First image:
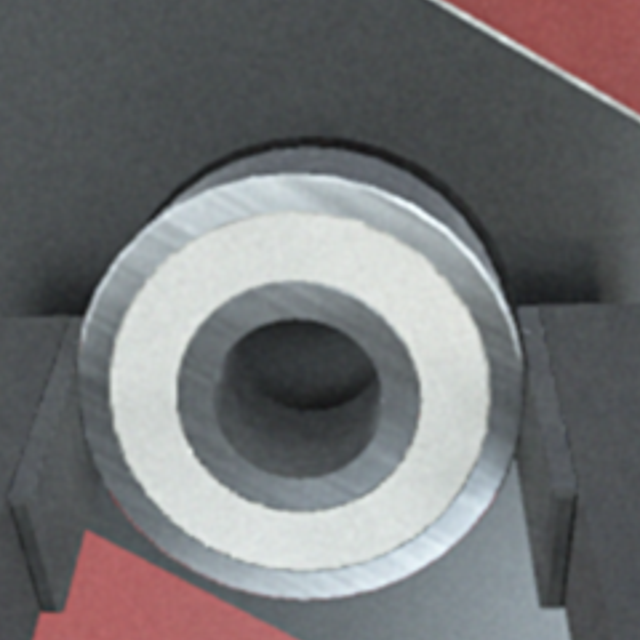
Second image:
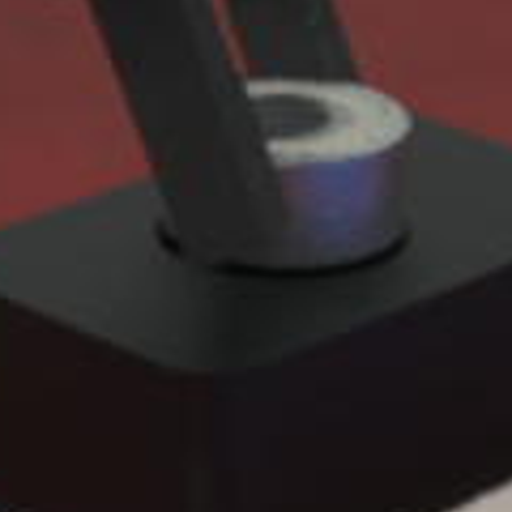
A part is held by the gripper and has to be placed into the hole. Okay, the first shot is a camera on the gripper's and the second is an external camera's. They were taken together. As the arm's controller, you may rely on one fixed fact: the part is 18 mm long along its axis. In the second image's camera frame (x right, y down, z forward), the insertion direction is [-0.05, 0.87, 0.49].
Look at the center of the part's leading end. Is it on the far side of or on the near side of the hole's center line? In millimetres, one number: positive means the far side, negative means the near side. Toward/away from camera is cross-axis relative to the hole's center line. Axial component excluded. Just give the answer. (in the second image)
0
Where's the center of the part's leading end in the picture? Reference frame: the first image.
(311, 342)
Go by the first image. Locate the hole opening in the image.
(314, 340)
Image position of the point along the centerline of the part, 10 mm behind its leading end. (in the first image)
(304, 372)
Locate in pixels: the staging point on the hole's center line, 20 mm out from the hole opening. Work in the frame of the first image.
(299, 405)
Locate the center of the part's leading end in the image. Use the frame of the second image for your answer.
(284, 219)
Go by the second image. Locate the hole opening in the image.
(283, 228)
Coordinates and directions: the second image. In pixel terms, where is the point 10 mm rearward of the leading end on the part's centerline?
(285, 162)
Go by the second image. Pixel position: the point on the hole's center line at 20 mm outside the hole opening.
(283, 113)
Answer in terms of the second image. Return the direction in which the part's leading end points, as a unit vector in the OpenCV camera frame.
[-0.05, 0.87, 0.49]
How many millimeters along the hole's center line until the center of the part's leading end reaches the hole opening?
2 mm
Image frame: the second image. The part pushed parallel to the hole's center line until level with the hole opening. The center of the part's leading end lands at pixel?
(284, 228)
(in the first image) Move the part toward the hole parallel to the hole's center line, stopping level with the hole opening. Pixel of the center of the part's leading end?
(312, 337)
